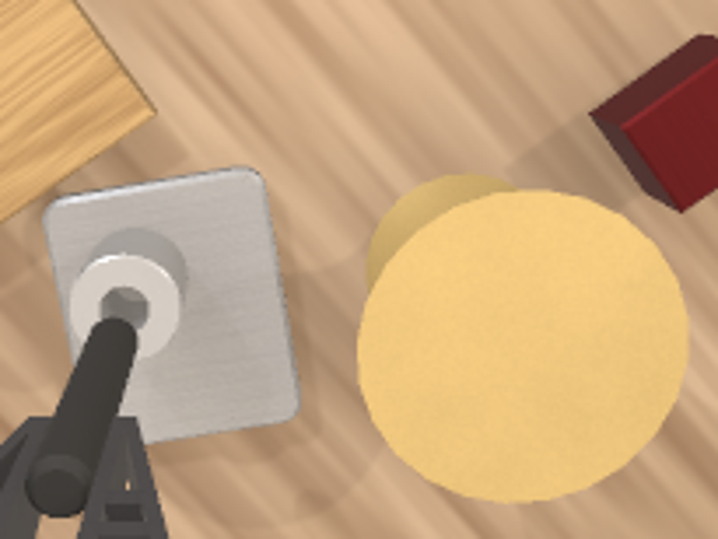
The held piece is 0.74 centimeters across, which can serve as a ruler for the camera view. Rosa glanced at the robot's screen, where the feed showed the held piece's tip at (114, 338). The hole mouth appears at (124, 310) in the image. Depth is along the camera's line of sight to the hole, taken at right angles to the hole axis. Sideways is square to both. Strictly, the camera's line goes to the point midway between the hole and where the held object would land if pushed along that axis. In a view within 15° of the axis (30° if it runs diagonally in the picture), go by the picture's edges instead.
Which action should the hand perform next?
It's lined up and straight, so push it straight in.

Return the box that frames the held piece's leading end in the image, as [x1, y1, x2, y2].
[96, 321, 132, 354]

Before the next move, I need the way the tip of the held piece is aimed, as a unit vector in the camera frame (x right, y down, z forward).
[-0.01, -0.16, 0.99]

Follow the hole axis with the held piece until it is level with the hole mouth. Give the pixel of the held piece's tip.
(124, 310)

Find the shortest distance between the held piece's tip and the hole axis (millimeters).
0.1

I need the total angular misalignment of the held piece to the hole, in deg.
0
